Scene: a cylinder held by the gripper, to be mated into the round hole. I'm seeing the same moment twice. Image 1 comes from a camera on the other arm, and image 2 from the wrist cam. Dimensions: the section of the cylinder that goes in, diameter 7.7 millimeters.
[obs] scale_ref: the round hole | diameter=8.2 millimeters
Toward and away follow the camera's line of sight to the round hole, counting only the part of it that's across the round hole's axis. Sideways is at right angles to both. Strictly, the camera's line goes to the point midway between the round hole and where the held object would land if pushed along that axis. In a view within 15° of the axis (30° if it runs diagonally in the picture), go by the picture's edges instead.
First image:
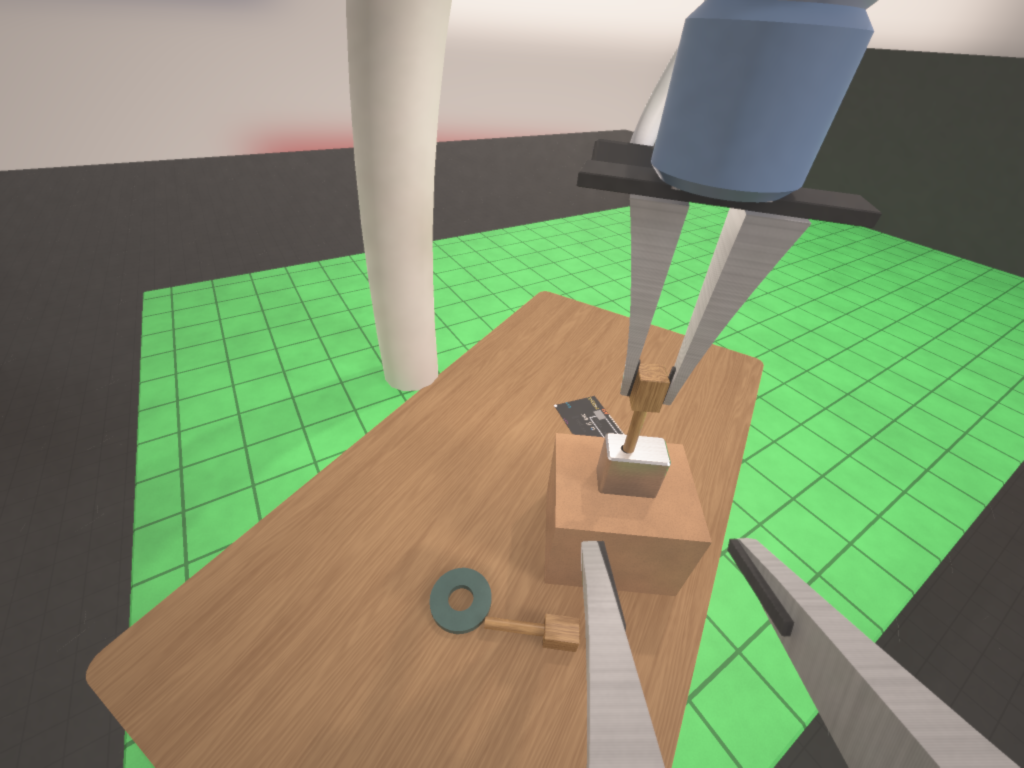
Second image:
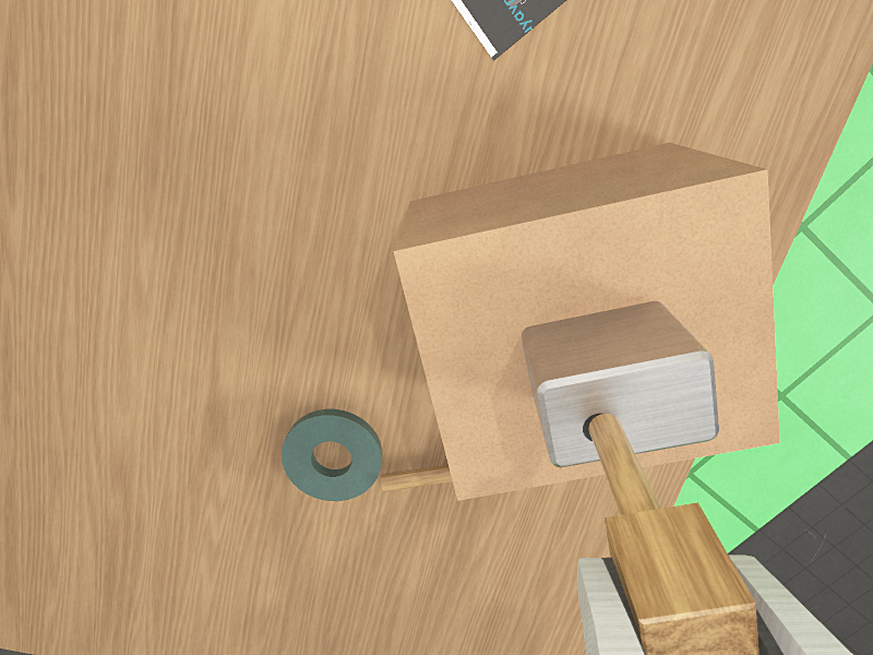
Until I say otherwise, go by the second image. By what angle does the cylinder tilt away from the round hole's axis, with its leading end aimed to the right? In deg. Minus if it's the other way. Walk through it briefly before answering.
Leading end at (604, 427)
50 mm back along its center line: (668, 576)
If it were straight, that would be at (671, 576)
The difference has a component of 3.0 px to the left
At about 5.97 px/mm, that's 3.0 / 5.97 = 0.5 mm
Its tail end leans asin(0.5 / 50) = 1° that way, so its leading end points to the right
Answer: +1
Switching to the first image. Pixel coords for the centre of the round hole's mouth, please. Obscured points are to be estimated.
(626, 448)
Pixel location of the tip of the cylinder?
(628, 448)
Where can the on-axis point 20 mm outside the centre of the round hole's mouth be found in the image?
(633, 428)
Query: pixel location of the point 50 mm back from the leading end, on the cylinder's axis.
(646, 393)
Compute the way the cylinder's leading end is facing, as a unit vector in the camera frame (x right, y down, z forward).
[-0.04, 0.76, 0.65]
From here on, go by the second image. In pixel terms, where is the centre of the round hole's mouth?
(599, 427)
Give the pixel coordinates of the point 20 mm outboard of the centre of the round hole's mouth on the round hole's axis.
(619, 475)
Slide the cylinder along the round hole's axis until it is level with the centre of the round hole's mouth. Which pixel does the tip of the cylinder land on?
(604, 427)
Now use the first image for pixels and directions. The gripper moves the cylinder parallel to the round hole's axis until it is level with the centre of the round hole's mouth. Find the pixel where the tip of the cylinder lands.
(628, 449)
